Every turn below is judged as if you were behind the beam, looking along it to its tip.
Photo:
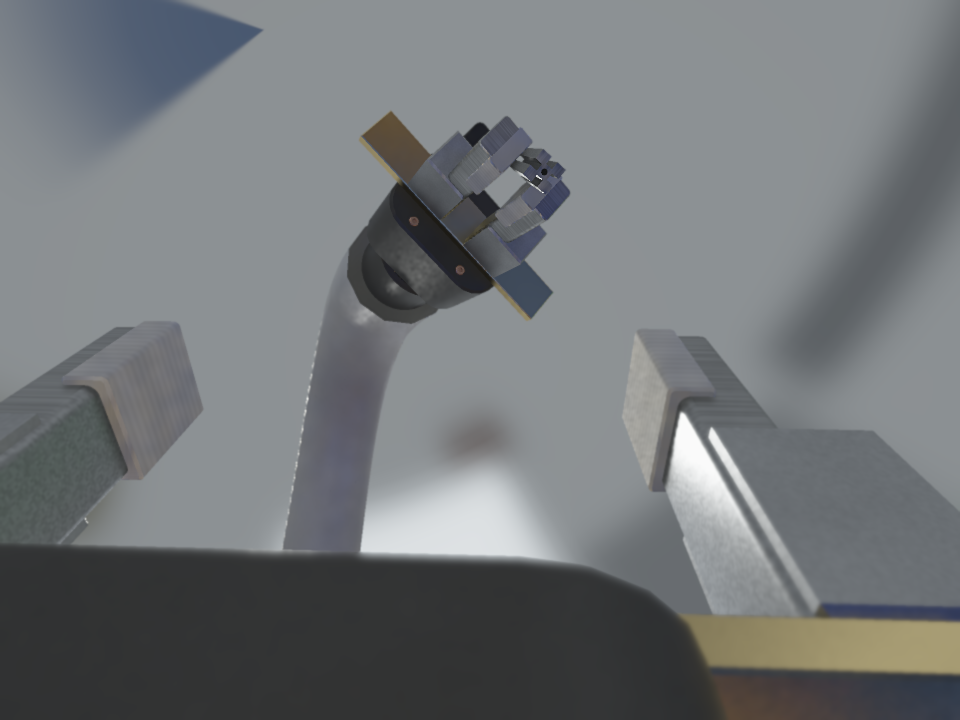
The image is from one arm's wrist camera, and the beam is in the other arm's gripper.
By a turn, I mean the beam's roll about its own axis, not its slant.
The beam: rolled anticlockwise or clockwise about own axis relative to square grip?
clockwise
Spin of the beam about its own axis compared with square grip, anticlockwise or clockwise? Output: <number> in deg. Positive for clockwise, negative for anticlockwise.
+7
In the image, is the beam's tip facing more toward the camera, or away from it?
toward
